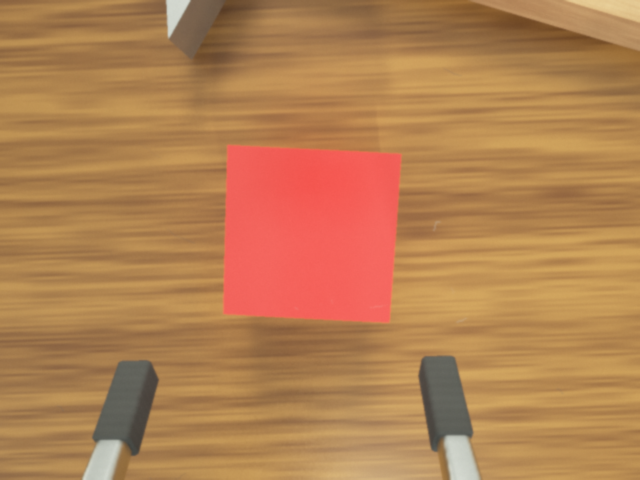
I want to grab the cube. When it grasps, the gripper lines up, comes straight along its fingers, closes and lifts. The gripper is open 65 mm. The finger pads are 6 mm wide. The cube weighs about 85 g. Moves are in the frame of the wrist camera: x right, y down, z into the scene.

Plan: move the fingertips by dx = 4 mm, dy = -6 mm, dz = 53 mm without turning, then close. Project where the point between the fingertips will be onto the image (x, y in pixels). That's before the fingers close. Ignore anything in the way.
(307, 311)

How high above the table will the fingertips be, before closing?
7 mm

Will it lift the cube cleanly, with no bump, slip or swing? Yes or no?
No
